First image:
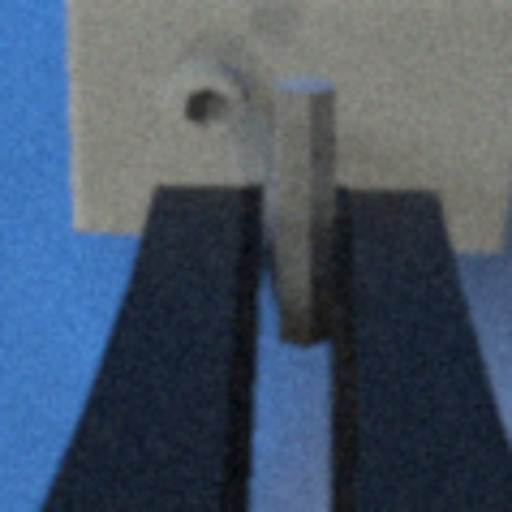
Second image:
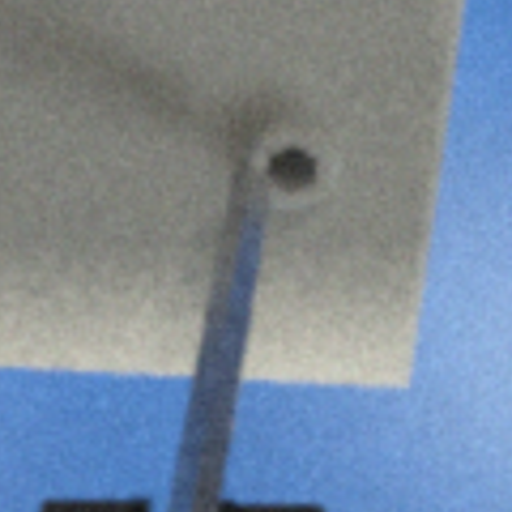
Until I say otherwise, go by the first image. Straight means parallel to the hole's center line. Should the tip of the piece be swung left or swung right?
It should be swung right.
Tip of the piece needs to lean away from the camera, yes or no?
No
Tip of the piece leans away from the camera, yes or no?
Yes
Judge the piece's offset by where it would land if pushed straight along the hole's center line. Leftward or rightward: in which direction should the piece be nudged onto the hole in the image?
Leftward
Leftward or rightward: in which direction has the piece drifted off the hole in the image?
Rightward
